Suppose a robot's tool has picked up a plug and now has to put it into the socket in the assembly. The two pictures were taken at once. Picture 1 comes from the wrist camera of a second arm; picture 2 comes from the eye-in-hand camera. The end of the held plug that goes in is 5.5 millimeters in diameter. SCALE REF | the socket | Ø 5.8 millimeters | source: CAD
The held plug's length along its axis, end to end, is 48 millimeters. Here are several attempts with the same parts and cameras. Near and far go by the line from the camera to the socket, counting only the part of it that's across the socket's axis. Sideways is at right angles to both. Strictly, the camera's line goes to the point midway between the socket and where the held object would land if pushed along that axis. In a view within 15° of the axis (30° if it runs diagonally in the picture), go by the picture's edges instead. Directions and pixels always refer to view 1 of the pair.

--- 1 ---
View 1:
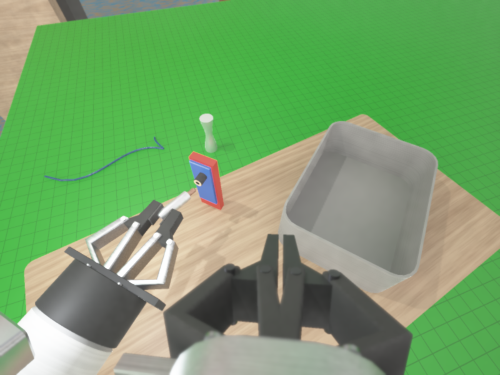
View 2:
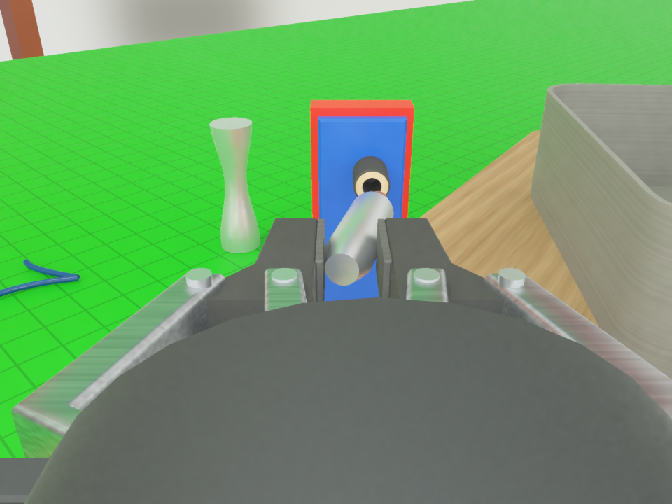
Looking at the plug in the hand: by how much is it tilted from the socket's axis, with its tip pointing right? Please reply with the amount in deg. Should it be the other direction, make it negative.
+14
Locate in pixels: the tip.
[194, 189]
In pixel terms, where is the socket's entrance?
[197, 183]
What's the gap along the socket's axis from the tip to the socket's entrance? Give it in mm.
8.8 mm

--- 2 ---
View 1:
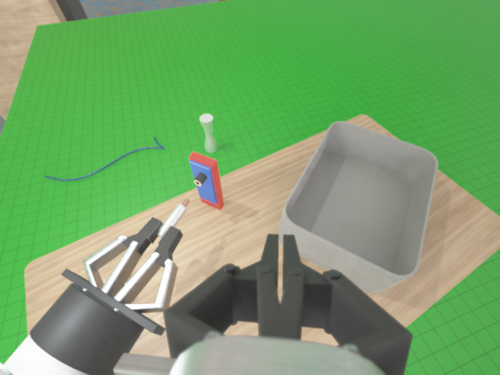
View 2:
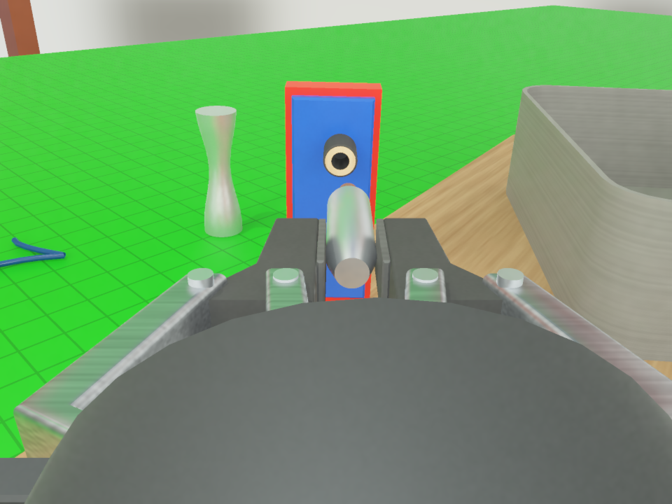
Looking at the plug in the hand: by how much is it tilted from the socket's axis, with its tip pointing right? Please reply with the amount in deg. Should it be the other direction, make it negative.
0
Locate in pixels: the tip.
[187, 199]
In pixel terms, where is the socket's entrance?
[197, 183]
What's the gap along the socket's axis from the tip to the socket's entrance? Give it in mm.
23.1 mm

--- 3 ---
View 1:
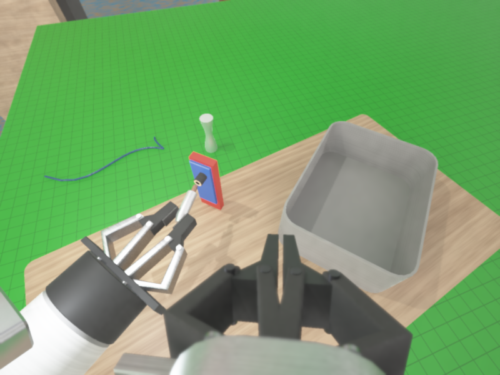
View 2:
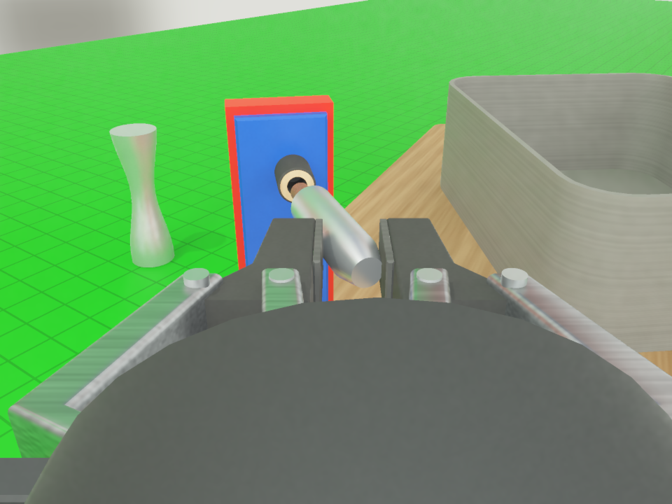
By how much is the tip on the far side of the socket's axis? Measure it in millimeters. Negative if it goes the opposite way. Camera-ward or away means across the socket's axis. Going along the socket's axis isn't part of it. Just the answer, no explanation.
-0.1
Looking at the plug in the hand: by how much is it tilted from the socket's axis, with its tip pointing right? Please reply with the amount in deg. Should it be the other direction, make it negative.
-10
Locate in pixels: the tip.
[195, 185]
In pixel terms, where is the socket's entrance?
[197, 183]
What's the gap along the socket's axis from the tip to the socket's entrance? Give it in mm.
3.7 mm

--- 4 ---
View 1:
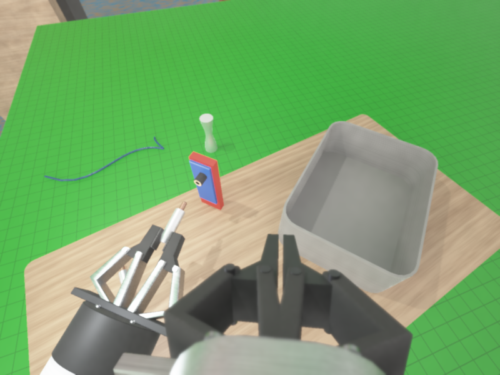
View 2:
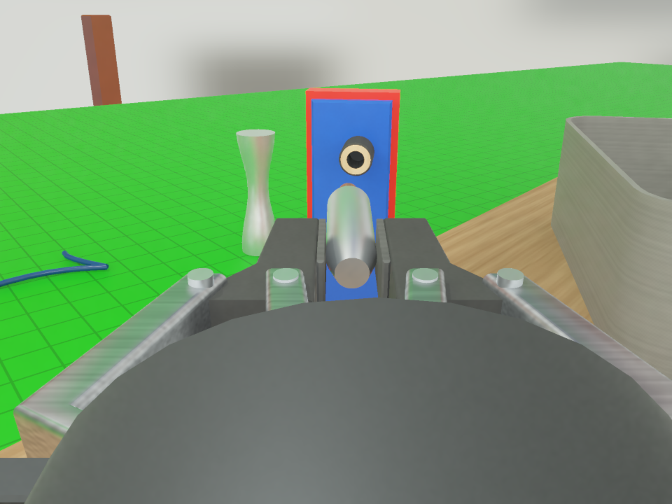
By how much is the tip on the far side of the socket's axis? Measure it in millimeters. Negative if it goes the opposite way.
+2.7
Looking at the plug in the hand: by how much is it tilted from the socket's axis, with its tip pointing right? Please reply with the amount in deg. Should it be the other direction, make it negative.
-8
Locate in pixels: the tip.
[185, 202]
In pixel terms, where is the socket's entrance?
[197, 183]
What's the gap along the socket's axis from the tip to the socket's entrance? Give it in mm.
26.4 mm
